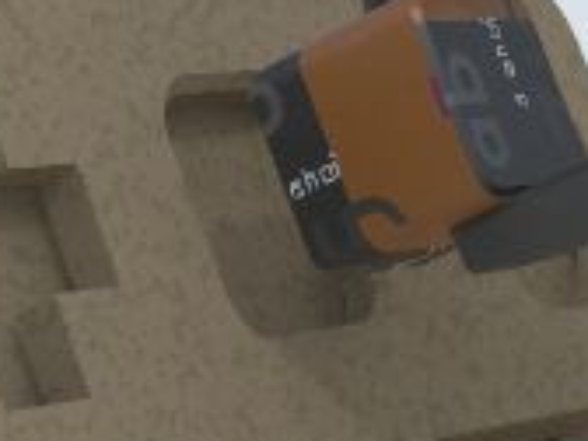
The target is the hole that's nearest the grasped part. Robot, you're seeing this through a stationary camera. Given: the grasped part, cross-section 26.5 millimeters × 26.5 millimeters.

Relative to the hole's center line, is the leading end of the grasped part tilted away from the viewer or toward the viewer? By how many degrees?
Toward, 1°
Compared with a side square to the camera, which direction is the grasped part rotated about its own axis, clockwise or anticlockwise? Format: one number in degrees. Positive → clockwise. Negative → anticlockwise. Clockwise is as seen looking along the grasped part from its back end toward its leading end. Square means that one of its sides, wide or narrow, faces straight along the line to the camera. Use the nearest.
12
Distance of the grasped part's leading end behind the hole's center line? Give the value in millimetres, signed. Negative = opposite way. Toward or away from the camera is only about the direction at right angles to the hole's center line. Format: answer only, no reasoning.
-4
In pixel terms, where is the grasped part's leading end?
(335, 172)
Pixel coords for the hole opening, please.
(281, 203)
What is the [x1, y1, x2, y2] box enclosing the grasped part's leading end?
[243, 75, 425, 274]
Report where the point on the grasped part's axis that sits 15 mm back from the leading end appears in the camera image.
(432, 123)
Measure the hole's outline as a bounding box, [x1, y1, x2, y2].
[159, 79, 398, 336]
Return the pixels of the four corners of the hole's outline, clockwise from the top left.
(159, 89), (309, 79), (398, 313), (251, 336)
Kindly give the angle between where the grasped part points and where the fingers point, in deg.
1°
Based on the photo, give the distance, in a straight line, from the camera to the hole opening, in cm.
51.3 cm
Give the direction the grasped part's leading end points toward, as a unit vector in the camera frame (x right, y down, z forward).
[-0.76, 0.43, 0.49]
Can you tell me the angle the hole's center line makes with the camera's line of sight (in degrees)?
57°
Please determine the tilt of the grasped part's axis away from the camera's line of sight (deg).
59°
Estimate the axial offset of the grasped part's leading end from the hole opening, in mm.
12 mm
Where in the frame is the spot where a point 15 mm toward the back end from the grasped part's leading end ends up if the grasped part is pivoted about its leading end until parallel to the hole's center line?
(430, 123)
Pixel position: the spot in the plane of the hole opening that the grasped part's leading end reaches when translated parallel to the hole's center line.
(262, 209)
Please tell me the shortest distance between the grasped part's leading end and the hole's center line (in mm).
4 mm
